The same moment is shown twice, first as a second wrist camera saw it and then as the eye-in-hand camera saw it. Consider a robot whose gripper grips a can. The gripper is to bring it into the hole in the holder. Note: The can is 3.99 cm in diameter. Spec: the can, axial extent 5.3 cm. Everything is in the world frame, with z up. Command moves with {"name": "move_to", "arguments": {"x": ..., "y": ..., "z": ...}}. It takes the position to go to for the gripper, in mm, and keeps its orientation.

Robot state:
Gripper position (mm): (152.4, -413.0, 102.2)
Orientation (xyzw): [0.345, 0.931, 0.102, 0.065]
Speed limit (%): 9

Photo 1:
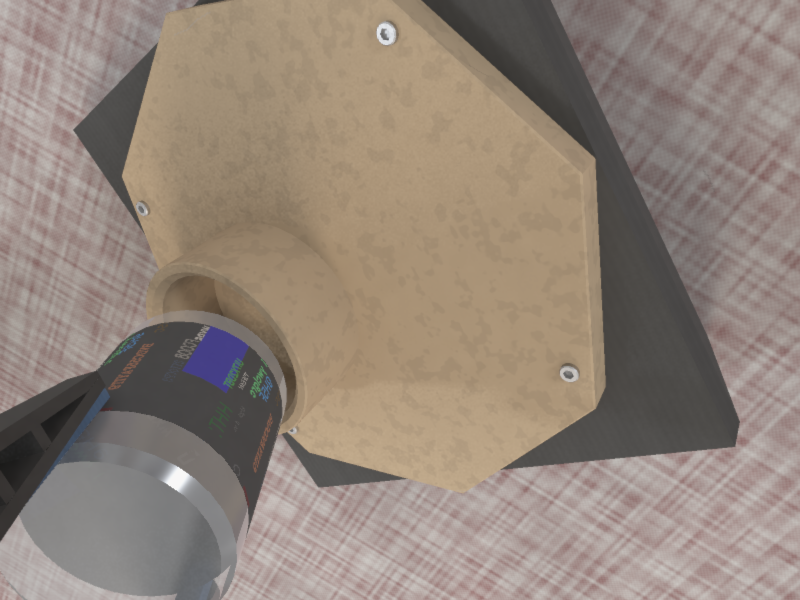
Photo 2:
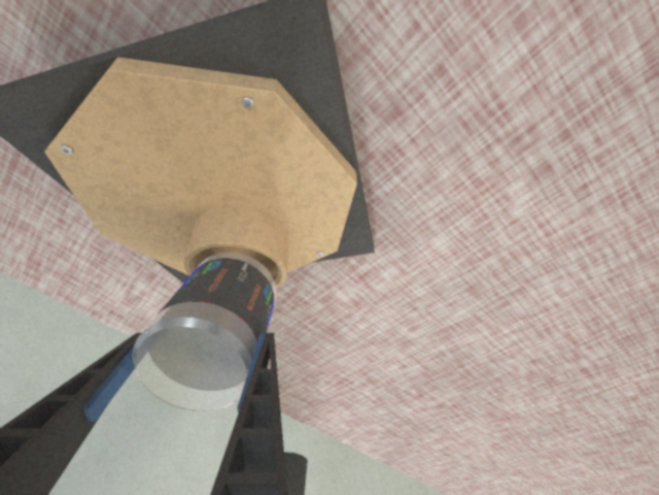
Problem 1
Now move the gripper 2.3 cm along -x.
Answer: {"name": "move_to", "arguments": {"x": 129.4, "y": -413.0, "z": 102.2}}
